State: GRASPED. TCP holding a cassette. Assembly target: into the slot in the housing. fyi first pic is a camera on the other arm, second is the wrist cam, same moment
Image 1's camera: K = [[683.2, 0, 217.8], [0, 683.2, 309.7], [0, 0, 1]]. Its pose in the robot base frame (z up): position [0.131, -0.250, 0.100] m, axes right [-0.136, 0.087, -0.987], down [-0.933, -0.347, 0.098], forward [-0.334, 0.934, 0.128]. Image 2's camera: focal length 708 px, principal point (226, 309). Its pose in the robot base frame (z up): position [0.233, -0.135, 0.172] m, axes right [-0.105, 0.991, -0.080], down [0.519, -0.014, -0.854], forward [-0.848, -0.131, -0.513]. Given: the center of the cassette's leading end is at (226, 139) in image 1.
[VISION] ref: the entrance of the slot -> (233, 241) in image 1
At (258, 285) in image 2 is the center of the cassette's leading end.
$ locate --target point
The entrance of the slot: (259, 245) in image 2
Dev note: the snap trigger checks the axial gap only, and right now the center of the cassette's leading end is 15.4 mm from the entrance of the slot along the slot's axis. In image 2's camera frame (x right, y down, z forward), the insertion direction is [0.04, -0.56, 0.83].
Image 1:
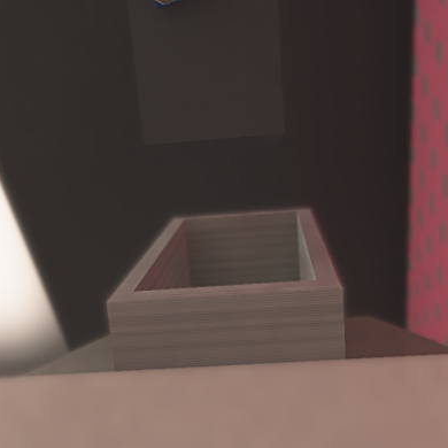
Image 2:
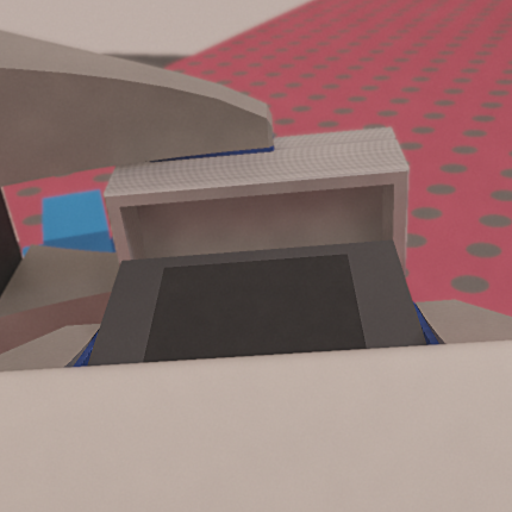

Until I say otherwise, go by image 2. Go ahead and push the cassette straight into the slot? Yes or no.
Yes. It's lined up and straight, so push it straight in.
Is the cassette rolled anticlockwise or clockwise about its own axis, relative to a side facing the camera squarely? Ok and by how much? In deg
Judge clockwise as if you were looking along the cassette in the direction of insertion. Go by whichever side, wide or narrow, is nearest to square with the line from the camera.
Anticlockwise, 5°
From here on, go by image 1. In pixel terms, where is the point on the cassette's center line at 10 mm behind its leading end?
(220, 68)
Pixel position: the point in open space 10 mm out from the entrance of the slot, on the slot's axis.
(228, 176)
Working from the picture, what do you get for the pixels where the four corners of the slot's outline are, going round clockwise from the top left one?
(184, 219), (296, 211), (316, 279), (133, 291)
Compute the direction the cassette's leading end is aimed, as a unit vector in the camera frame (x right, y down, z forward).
[0.08, 0.96, 0.28]
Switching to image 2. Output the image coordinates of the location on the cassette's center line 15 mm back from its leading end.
(258, 333)
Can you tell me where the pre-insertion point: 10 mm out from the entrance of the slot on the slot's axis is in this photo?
(258, 270)
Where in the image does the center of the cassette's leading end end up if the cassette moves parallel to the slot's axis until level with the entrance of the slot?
(259, 245)
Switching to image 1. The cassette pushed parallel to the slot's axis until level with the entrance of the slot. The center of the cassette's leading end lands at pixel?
(233, 241)
